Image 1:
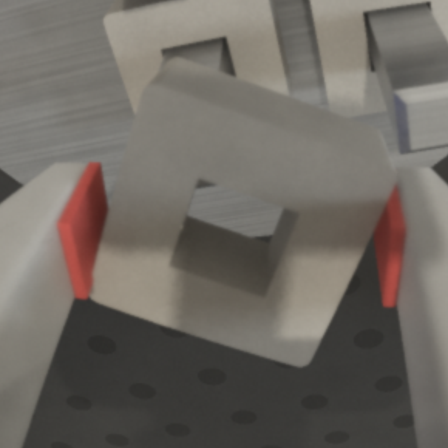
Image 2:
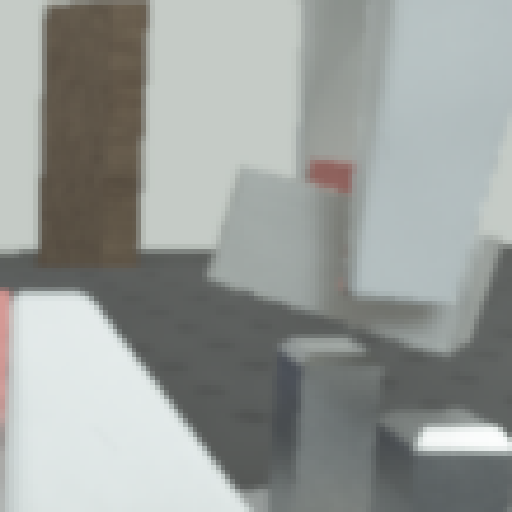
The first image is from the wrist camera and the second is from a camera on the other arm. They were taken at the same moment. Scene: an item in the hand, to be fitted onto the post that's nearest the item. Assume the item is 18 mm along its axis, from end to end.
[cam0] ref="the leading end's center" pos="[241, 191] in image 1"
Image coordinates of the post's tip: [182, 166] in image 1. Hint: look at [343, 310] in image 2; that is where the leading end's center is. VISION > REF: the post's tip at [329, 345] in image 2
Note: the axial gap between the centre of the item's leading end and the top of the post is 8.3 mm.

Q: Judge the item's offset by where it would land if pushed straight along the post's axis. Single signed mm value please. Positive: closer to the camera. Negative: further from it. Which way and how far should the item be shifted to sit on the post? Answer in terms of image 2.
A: -11.3

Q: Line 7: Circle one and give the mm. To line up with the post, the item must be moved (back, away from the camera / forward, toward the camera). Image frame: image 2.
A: Back, away from the camera, 11.3 mm

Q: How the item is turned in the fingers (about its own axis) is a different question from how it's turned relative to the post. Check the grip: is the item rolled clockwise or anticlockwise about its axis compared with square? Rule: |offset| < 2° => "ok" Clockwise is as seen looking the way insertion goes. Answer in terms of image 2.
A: clockwise

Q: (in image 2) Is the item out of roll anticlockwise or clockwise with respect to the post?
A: clockwise

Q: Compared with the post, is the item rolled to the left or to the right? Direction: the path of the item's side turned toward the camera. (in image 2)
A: left

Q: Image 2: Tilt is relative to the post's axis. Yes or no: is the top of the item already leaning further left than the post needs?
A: no

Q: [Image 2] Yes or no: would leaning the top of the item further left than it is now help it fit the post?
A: yes

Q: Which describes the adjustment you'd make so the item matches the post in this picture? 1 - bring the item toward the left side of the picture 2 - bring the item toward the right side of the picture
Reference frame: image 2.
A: 1

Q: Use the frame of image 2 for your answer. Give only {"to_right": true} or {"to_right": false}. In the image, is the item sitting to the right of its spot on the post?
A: {"to_right": true}

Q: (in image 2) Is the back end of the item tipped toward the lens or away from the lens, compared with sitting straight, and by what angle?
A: Away from the lens, 5°

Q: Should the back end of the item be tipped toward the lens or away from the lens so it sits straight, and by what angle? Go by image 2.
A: Toward the lens, 5°
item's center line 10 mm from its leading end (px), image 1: [237, 216]
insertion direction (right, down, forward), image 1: [-0.05, -0.58, 0.82]
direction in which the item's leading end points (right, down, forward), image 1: [-0.02, -0.37, 0.93]
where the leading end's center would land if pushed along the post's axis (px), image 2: [340, 359]
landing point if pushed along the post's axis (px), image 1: [243, 164]

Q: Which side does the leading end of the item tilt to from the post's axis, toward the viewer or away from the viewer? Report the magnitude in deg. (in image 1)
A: 13° away

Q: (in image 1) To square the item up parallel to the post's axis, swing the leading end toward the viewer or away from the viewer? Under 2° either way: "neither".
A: toward
